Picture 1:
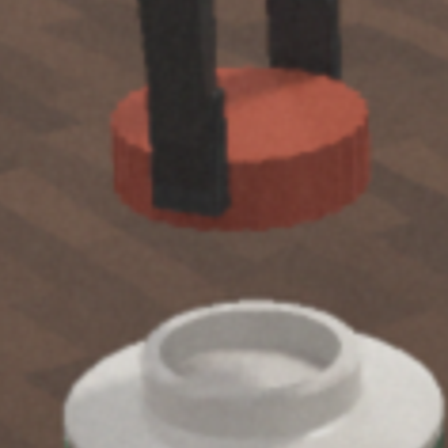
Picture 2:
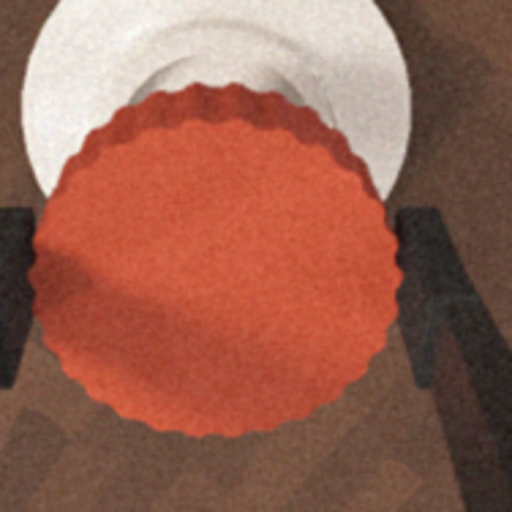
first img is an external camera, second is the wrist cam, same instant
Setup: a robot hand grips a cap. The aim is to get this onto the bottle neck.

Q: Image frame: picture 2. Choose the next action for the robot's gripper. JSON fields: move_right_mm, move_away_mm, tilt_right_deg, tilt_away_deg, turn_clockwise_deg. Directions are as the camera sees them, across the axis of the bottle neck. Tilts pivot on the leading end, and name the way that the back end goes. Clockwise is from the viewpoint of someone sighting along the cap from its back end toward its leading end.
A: {"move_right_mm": 0.1, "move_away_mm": -0.1, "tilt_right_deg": 0, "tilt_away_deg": 0, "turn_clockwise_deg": 0}
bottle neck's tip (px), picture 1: (250, 347)
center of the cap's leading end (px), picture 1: (242, 180)
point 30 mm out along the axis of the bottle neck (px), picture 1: (244, 225)
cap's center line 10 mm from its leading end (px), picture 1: (240, 138)
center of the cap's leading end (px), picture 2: (215, 243)
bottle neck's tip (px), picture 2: (216, 147)
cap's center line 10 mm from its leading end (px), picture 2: (215, 274)
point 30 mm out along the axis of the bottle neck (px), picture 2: (216, 214)
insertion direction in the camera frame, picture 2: [0.00, -0.51, 0.86]
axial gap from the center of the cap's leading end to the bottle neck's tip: 41 mm
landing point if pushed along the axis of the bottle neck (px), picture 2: (215, 148)
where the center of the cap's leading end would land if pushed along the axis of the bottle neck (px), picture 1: (249, 347)
